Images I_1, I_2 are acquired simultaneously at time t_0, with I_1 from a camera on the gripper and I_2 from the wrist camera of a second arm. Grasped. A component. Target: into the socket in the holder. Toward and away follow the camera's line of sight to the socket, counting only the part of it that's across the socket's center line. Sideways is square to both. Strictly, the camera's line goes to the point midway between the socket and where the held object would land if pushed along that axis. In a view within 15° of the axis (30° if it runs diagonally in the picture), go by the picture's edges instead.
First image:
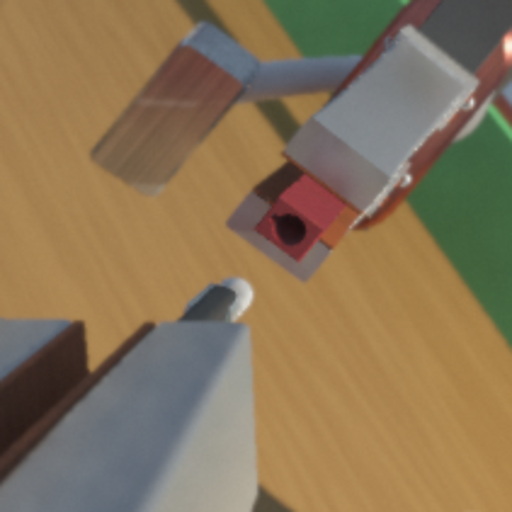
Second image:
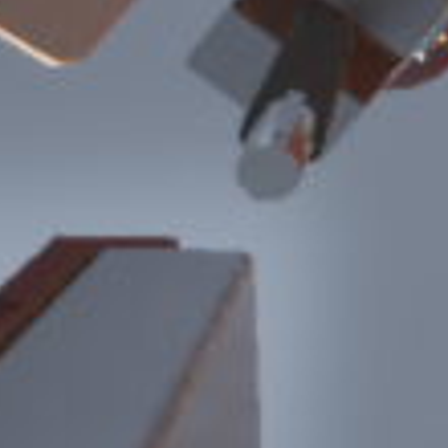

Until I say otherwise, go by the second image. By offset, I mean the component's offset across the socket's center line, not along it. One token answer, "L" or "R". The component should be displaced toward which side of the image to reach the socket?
L
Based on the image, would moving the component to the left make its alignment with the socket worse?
No
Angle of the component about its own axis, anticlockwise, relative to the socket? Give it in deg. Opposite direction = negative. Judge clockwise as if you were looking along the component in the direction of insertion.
18
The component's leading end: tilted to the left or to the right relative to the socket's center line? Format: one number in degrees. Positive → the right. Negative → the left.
7
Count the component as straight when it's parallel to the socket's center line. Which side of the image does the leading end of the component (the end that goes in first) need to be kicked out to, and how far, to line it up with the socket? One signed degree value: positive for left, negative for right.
7°
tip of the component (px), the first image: (233, 294)
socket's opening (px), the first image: (289, 229)
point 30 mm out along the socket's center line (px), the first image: (233, 287)
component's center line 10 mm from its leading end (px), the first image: (216, 311)
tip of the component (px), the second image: (267, 174)
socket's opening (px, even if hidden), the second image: (123, 301)
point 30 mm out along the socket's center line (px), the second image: (250, 159)
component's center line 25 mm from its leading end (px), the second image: (300, 91)
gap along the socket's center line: 27.9 mm
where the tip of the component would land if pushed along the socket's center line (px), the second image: (154, 309)
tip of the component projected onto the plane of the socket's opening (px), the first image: (285, 240)
